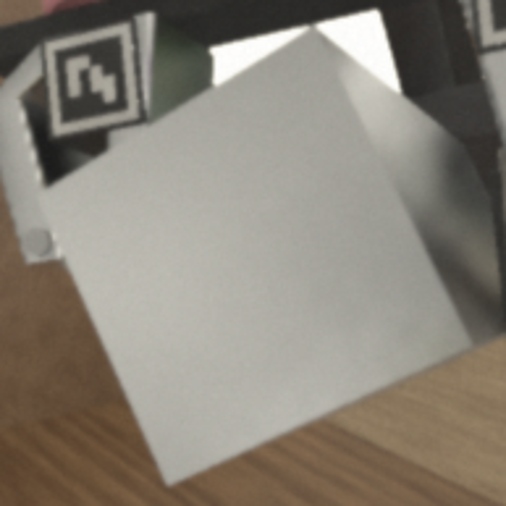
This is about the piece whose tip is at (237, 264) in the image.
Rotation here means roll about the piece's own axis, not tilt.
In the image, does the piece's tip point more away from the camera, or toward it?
toward
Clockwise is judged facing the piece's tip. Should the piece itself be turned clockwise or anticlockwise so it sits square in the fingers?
clockwise
